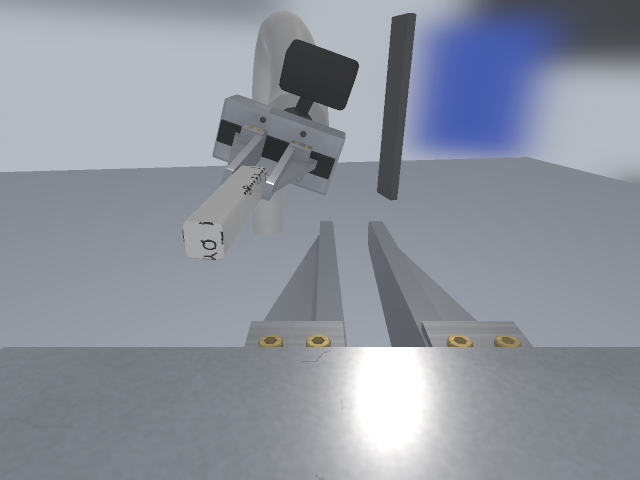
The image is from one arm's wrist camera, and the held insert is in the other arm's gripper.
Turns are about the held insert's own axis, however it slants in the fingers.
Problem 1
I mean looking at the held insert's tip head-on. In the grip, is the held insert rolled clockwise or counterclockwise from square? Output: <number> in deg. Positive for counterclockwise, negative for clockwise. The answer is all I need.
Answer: +17
